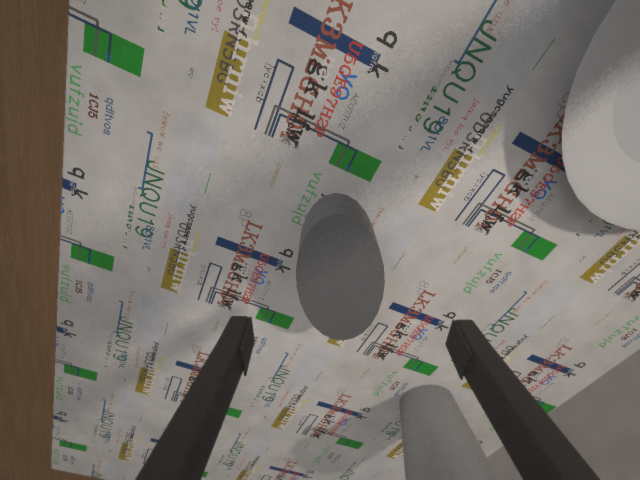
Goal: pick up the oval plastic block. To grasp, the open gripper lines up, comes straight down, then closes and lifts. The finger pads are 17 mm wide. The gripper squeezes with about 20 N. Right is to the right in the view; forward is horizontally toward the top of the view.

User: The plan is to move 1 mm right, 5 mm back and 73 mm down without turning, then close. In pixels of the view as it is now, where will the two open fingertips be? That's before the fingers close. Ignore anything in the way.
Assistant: [276, 257] and [412, 259]

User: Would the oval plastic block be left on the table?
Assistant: Yes.
